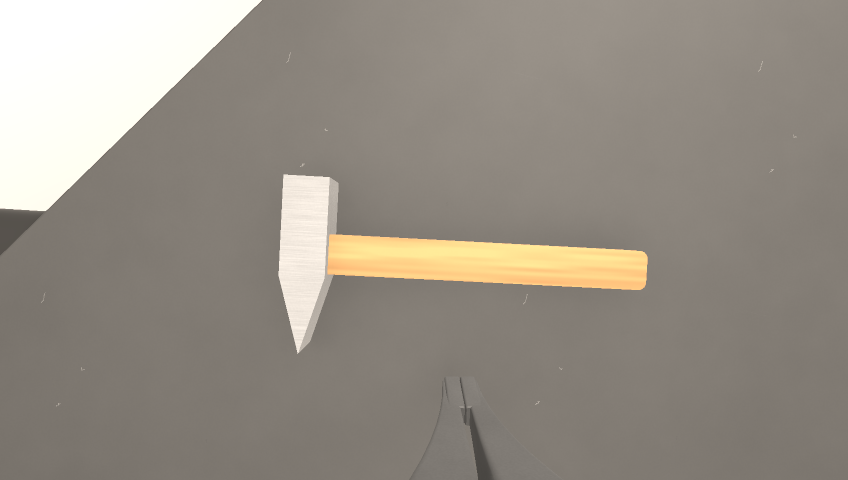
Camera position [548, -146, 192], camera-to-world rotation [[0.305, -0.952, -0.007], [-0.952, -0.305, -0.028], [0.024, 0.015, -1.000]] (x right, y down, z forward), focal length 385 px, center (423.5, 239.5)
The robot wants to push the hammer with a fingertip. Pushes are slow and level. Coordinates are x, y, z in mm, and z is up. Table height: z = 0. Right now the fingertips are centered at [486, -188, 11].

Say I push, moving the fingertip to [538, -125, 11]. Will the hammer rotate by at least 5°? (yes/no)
yes
